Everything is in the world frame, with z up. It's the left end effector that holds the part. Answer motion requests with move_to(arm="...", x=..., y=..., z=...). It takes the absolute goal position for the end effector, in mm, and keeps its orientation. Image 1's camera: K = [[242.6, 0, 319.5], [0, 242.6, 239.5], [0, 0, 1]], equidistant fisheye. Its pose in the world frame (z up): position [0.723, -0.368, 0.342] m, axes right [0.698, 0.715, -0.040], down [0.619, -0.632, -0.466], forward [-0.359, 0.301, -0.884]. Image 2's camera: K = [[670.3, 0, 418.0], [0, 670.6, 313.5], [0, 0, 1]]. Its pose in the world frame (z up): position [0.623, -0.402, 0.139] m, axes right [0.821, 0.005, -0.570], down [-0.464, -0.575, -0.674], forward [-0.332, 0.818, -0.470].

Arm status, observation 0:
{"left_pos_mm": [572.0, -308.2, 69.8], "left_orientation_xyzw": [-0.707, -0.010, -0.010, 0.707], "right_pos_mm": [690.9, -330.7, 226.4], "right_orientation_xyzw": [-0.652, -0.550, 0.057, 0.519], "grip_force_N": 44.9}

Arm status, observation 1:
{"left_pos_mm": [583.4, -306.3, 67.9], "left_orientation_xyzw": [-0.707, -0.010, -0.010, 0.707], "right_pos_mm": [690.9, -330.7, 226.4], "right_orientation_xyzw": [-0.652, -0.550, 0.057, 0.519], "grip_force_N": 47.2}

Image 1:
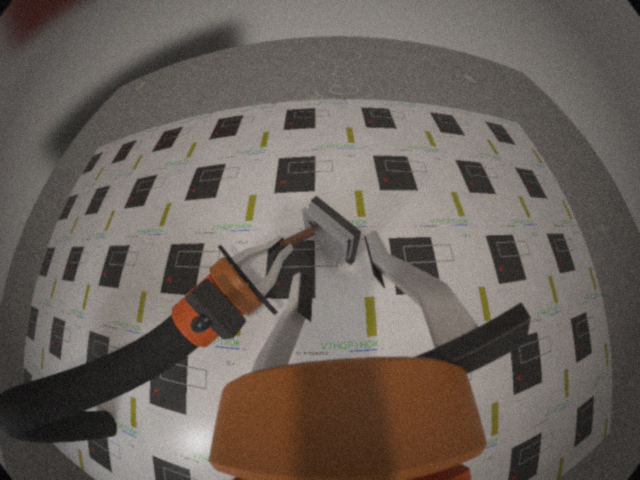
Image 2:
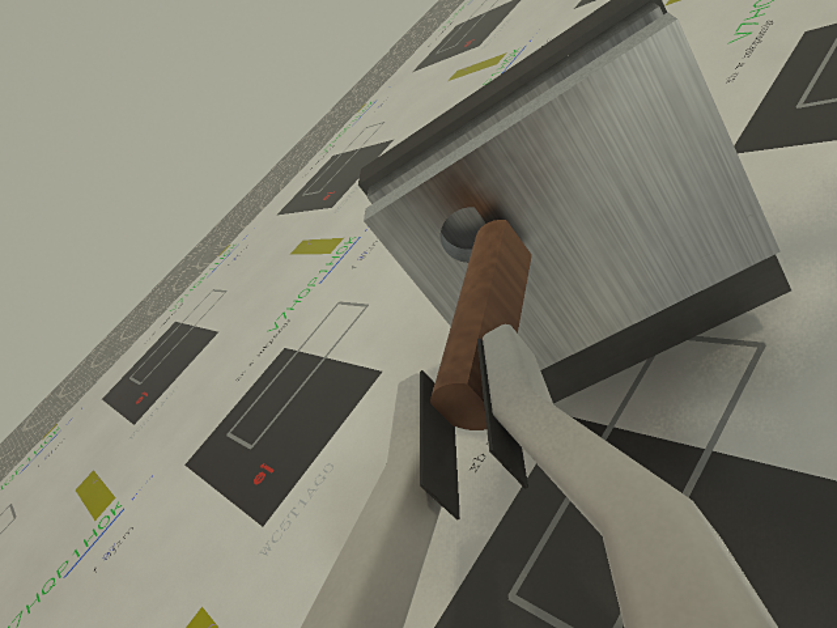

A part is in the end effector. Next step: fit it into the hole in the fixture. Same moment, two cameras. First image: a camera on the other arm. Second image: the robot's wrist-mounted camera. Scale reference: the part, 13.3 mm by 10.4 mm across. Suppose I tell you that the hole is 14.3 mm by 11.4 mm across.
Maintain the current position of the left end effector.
move_to(arm="left", x=583.4, y=-306.3, z=67.9)
